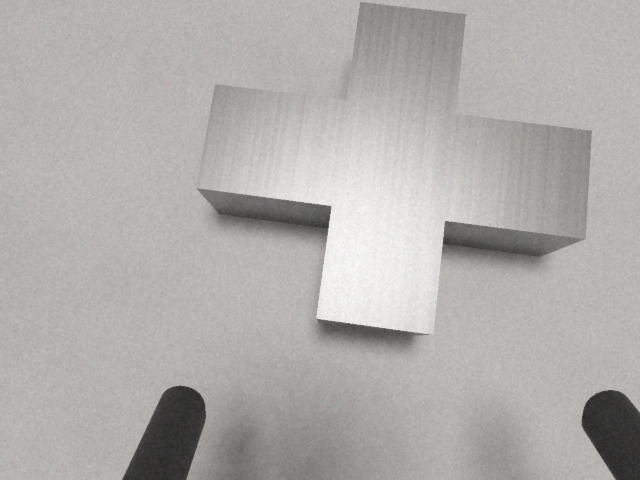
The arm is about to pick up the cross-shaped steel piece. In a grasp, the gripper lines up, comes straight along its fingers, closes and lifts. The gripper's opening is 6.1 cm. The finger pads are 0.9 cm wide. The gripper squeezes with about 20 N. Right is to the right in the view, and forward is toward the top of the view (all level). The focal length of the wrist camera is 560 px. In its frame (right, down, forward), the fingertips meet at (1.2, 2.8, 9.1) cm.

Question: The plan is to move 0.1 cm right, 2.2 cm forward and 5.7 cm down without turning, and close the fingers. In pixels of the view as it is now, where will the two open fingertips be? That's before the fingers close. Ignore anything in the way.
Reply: (258, 300) and (484, 301)

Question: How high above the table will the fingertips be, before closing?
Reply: 1.1 cm

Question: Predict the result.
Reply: It swings in the fingers, since they grip too far from its center of mass.

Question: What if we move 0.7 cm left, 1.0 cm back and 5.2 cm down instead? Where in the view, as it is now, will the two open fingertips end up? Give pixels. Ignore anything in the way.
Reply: (221, 424) and (464, 427)
